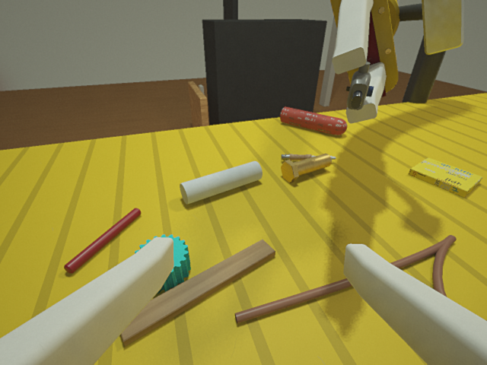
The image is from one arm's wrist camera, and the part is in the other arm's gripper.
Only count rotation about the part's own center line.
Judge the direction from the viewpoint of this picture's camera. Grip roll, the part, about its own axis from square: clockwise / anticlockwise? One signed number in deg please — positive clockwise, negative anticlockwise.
24.3
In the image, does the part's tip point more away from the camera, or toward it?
toward
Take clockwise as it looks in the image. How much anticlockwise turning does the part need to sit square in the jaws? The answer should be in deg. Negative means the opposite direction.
24.3
